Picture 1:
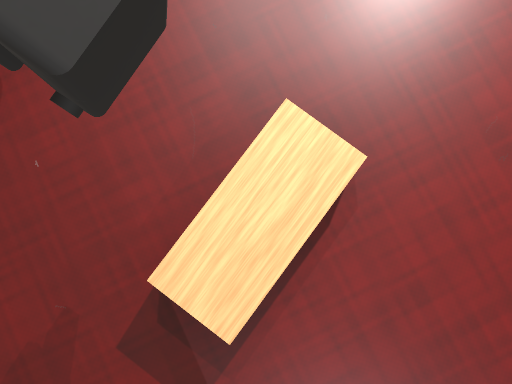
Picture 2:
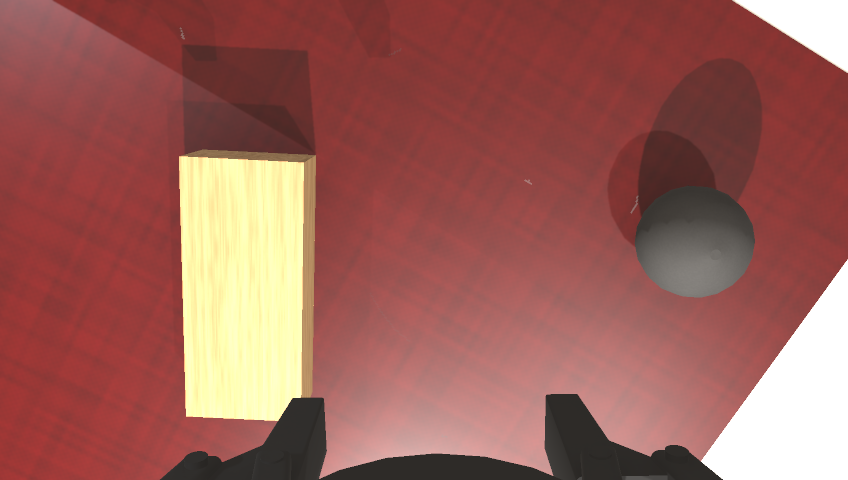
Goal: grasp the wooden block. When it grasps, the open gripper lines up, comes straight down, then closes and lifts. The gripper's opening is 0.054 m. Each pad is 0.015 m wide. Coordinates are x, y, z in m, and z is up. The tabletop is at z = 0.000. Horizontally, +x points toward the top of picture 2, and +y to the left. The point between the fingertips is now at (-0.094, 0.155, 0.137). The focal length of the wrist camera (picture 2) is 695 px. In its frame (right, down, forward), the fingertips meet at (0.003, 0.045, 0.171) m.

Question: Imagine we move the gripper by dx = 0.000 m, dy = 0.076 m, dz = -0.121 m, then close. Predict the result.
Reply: It's held firmly, and lifts cleanly.
